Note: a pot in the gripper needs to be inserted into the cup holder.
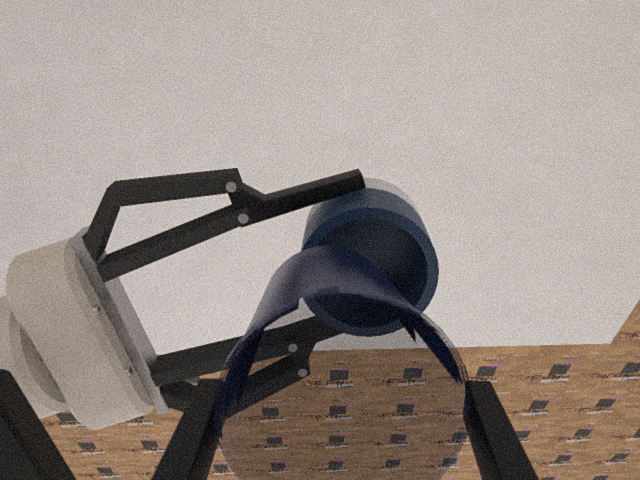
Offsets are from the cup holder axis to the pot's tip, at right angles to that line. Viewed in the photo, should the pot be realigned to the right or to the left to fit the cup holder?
Right
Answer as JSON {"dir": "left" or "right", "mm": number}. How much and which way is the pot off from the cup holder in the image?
{"dir": "left", "mm": 16.5}
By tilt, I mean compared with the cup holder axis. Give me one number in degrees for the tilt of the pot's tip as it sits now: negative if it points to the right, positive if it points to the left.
+5.2°
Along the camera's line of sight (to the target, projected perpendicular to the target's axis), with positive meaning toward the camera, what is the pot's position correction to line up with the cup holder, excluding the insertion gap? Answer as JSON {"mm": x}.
{"mm": 1.0}
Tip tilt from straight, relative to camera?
5.2° away from the camera.
